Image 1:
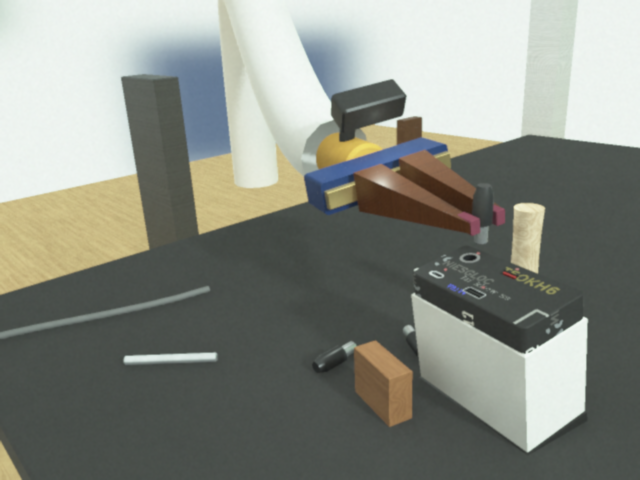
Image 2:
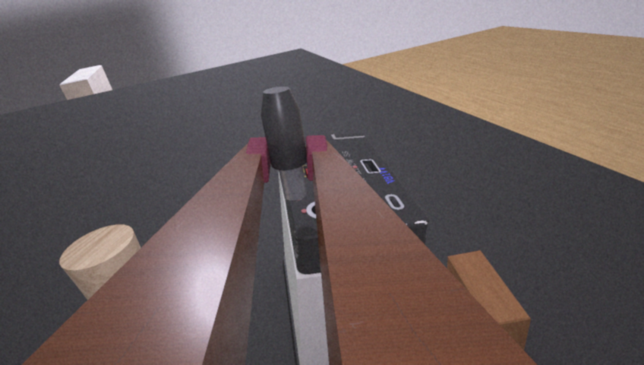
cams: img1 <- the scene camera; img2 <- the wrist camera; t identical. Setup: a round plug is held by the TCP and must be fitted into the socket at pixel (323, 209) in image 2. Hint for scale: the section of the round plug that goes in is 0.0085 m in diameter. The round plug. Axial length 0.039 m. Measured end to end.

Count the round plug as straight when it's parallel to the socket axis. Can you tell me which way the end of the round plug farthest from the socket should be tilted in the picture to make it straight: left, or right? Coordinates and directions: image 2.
Right

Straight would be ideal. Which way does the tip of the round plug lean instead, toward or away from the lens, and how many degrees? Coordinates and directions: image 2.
Toward the lens, 2°

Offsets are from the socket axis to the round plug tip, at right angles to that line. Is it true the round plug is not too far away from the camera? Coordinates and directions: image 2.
Yes

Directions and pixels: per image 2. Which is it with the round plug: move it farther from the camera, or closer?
Move it farther from the camera, 2 mm.

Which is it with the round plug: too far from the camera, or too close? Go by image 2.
Too close to the camera, 2 mm.

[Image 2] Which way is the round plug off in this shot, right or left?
It's off to the left.
